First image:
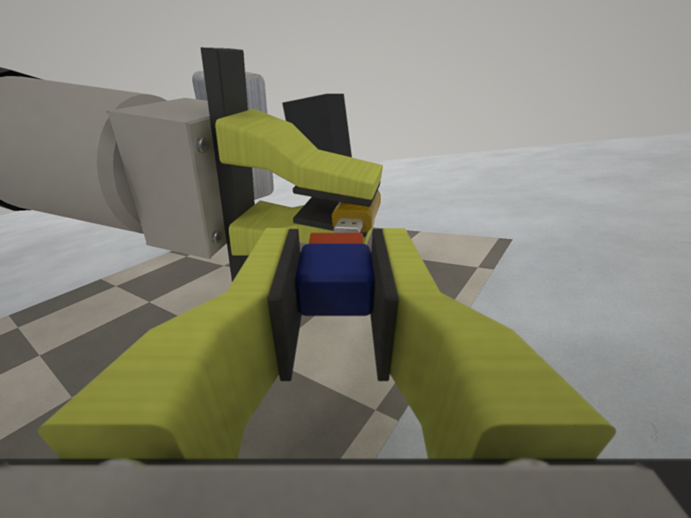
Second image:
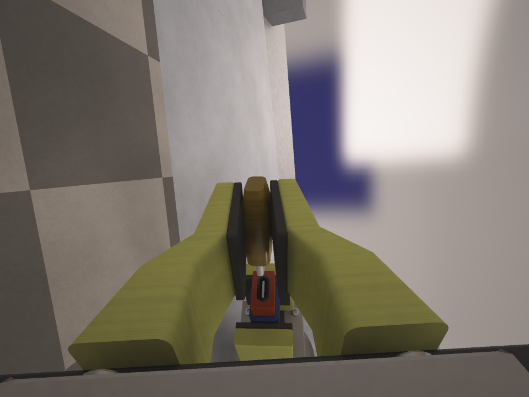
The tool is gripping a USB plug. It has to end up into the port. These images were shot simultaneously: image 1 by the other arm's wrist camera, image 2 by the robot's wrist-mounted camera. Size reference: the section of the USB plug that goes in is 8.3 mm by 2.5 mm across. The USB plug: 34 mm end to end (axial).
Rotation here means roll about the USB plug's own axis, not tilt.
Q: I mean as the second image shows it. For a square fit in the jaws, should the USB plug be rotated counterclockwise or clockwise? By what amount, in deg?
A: 9 degrees counterclockwise
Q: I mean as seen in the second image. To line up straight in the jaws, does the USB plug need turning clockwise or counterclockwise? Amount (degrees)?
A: 9 degrees counterclockwise
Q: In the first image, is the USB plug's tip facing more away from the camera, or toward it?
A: toward
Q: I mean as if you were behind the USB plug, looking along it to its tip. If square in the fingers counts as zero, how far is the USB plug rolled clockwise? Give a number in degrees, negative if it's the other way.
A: 9
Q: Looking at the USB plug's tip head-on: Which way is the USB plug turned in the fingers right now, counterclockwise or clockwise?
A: counterclockwise
